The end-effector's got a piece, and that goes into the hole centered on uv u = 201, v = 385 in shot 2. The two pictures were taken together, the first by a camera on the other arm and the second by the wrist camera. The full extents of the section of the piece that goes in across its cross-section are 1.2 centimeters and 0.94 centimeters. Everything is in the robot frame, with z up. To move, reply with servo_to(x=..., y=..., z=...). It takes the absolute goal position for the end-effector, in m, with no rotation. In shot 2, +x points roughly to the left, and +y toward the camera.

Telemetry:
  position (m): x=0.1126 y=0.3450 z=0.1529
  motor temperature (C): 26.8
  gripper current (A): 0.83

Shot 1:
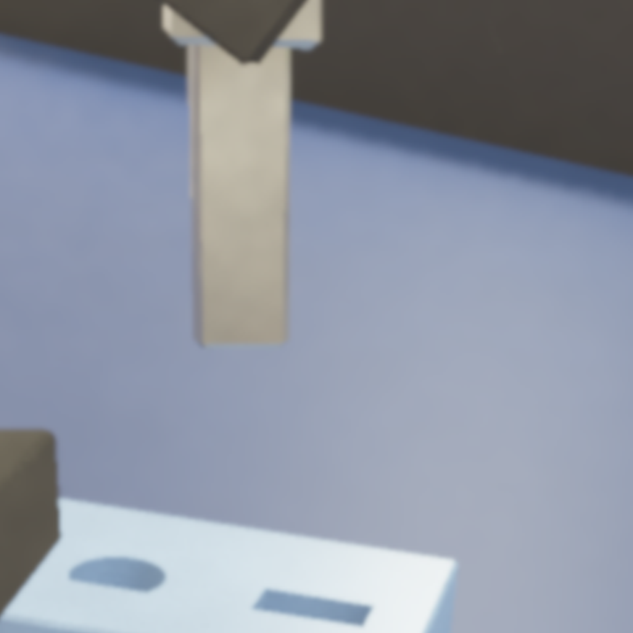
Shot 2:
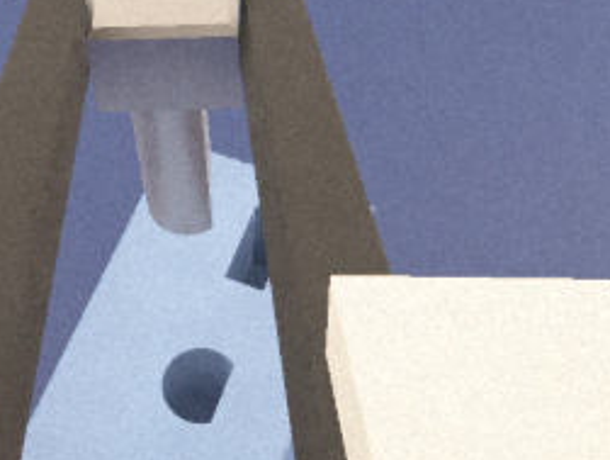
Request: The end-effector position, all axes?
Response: x=0.1126 y=0.3450 z=0.1529
